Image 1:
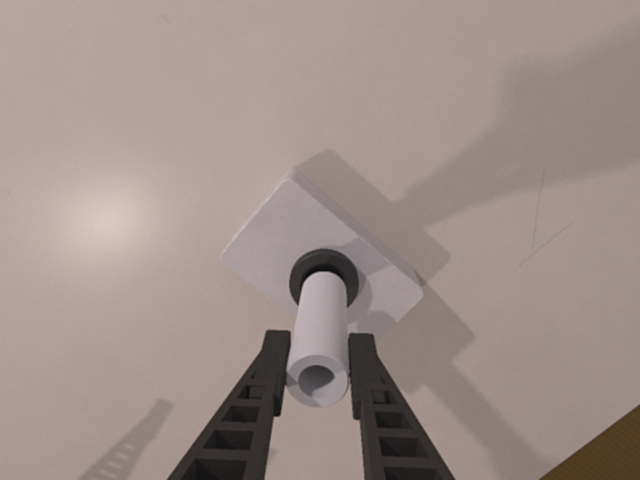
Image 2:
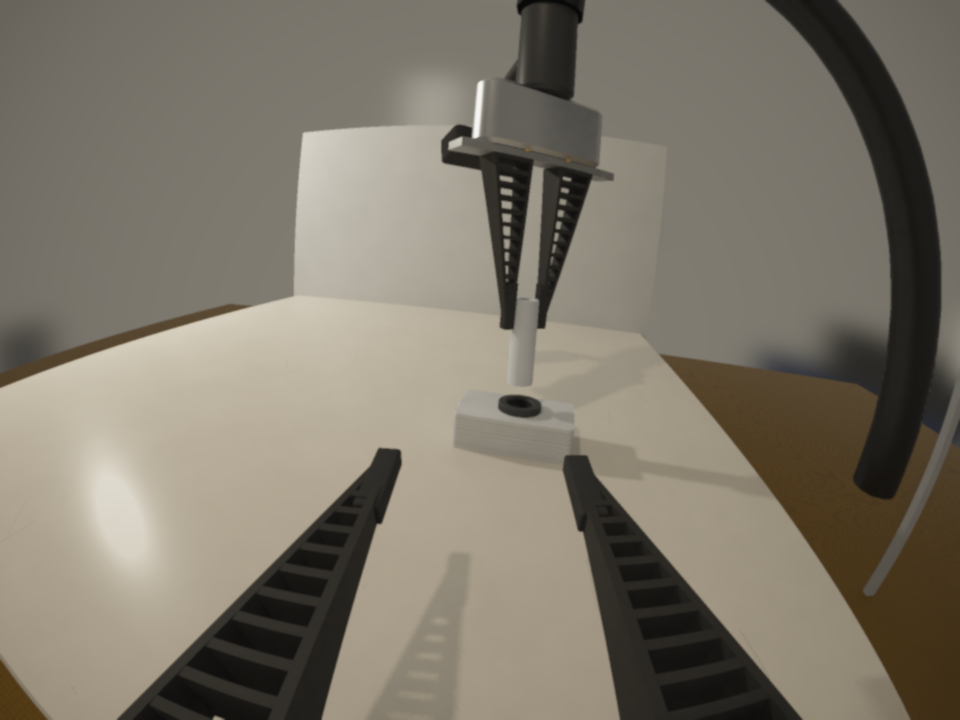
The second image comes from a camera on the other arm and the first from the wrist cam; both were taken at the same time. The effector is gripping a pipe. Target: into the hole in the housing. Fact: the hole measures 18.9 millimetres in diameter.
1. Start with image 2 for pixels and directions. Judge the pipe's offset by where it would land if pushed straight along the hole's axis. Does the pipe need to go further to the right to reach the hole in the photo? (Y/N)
Y

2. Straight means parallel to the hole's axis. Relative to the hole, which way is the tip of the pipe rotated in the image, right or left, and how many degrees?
Right, 2 degrees

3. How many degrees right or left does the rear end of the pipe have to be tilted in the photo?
2° right.

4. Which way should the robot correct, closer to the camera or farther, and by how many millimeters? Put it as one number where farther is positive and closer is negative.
-3.0 mm

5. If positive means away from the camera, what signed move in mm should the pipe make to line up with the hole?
-3.0 mm
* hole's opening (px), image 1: x=323, y=285
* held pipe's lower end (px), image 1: x=324, y=292
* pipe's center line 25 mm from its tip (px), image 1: x=321, y=320
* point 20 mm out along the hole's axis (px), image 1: x=323, y=306
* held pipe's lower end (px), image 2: x=519, y=382
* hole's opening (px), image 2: x=520, y=402
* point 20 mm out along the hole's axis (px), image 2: x=523, y=376
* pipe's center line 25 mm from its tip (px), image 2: x=522, y=349
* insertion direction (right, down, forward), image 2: [-0.08, 0.96, 0.28]
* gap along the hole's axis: 13.8 mm
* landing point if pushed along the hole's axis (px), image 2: x=517, y=400
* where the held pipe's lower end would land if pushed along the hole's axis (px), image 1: x=324, y=278

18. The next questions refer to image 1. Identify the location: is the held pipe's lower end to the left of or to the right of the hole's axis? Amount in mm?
0.2 mm right

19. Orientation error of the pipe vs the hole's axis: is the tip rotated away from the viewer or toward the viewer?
away

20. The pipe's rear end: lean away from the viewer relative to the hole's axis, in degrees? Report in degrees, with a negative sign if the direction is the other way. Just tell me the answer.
-2
